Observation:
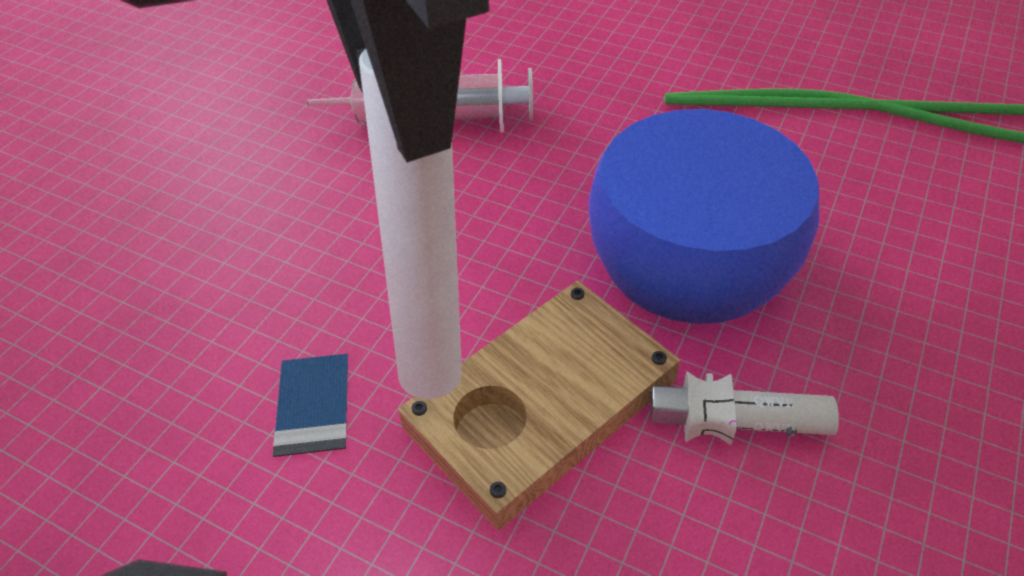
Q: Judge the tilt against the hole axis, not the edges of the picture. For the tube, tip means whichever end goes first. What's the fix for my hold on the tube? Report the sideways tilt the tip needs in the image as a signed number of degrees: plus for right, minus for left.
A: 3.3°
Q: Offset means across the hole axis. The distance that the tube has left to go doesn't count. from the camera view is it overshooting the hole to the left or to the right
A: to the left
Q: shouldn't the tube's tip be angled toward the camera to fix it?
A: no
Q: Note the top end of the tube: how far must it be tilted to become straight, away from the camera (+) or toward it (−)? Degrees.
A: -5.4°
